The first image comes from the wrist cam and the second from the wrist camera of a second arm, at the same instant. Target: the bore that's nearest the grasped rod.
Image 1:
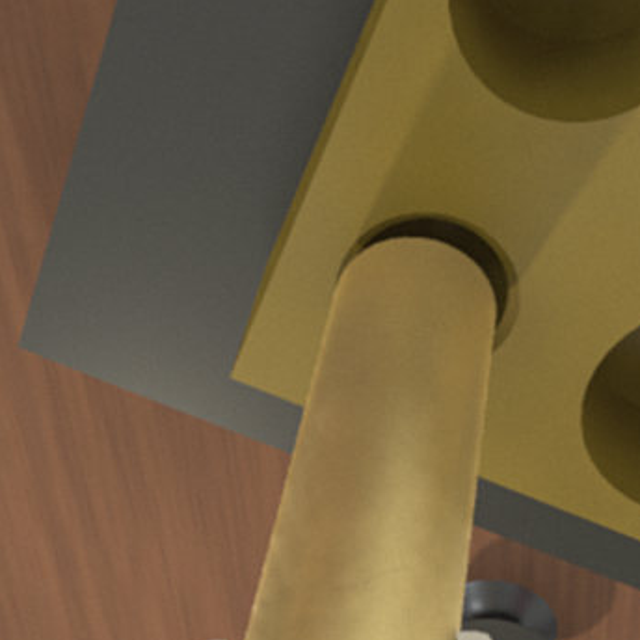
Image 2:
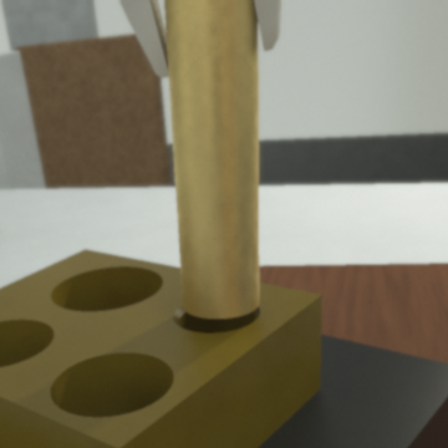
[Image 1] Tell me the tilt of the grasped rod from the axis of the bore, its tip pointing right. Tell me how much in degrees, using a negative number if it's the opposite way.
1
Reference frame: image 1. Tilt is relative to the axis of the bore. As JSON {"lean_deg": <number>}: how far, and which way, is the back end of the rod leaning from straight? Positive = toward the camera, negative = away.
{"lean_deg": -3}
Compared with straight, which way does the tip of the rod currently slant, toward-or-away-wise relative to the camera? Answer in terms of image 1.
Toward the camera
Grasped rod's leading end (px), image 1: (414, 308)
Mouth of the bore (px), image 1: (427, 296)
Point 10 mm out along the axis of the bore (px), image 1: (422, 327)
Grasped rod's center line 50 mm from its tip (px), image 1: (379, 500)
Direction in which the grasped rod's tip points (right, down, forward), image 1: [0.14, -0.69, 0.71]
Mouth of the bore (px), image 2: (216, 313)
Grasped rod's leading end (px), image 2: (220, 303)
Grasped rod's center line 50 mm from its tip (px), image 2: (216, 162)
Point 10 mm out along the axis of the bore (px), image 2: (214, 288)
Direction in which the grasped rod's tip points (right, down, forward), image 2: [0.08, 0.88, 0.46]
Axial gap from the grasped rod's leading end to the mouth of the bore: 4.0 mm
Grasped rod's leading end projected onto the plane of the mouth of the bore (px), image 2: (221, 313)
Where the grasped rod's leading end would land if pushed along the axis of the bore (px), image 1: (416, 296)
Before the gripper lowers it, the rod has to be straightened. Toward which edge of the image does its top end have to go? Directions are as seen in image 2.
Left
